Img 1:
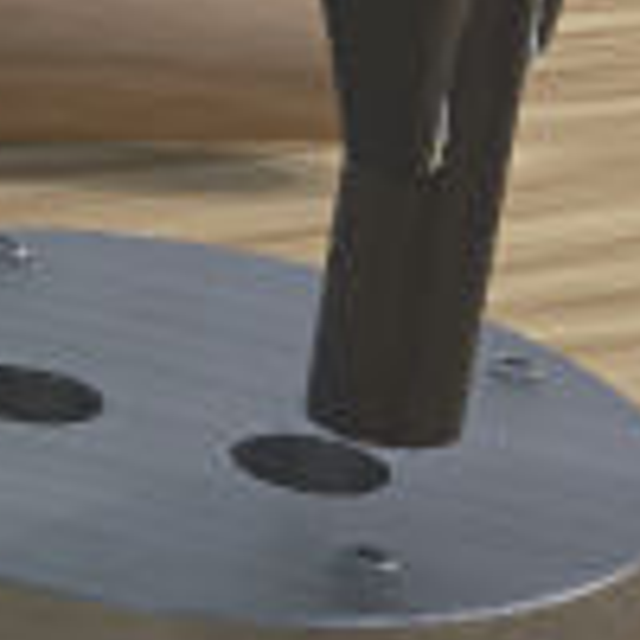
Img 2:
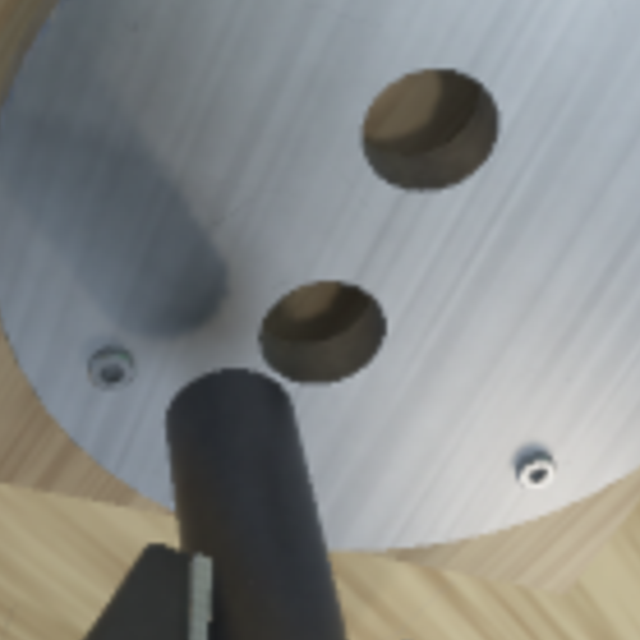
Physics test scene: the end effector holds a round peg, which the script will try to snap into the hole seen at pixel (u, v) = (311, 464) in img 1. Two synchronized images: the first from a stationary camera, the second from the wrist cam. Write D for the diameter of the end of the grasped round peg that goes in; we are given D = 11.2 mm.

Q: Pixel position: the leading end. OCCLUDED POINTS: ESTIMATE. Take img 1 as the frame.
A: (383, 418)

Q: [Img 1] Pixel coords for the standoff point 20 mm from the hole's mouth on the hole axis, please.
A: (354, 198)

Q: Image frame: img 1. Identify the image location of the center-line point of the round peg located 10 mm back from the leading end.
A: (406, 281)

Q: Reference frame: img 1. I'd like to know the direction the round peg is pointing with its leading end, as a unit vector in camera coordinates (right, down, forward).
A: [-0.14, 0.92, 0.35]

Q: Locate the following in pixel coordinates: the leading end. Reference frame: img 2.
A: (229, 420)

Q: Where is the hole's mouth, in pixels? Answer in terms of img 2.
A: (323, 334)

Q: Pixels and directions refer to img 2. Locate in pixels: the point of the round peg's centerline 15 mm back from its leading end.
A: (252, 544)

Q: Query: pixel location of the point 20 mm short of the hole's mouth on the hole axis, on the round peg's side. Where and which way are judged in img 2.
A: (366, 486)

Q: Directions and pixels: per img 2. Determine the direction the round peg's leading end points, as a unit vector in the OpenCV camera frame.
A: [-0.15, -0.73, 0.67]

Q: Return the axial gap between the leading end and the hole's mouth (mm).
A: 7.4

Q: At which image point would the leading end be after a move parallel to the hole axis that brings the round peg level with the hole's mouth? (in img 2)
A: (220, 367)

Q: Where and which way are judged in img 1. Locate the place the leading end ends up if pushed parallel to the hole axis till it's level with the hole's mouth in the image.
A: (366, 517)

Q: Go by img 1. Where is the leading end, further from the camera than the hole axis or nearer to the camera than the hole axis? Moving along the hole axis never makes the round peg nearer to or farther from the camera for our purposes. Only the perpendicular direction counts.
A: Nearer

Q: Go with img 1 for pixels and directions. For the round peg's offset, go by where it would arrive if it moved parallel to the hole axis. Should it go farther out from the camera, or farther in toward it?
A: Farther out from the camera, 8.6 mm.

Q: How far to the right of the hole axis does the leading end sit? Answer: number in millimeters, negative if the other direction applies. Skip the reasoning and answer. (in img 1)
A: +4.4

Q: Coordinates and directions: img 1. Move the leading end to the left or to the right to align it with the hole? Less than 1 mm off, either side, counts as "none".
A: Left

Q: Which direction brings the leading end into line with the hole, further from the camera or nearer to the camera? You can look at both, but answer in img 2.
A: Nearer

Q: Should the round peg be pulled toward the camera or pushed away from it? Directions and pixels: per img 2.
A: pulled
